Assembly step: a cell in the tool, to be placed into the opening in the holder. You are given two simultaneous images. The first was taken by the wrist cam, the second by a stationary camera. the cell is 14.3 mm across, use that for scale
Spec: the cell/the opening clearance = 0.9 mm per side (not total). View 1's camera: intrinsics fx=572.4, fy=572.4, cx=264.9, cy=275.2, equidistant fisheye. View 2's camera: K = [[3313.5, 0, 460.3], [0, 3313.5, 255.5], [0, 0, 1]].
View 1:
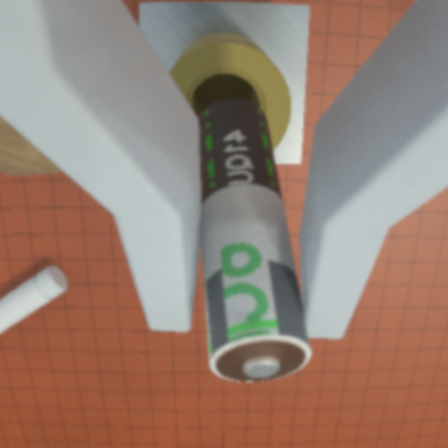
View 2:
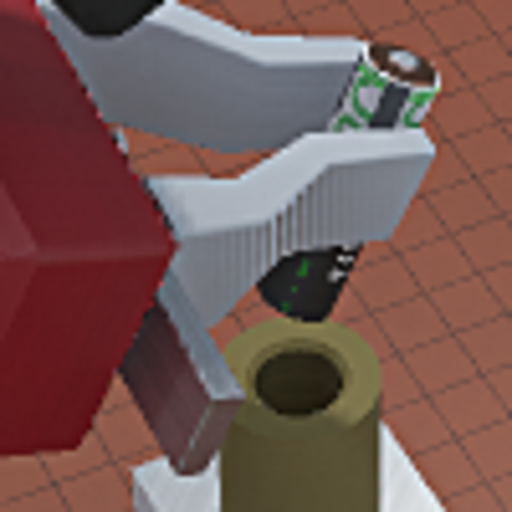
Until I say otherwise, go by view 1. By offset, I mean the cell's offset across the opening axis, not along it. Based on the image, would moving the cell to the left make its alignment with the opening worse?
No

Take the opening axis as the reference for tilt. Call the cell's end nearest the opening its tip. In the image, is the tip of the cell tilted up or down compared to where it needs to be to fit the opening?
up

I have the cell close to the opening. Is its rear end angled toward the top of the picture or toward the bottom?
Bottom

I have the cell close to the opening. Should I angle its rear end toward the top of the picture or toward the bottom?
Top

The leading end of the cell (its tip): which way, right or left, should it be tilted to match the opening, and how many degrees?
Right, 3°
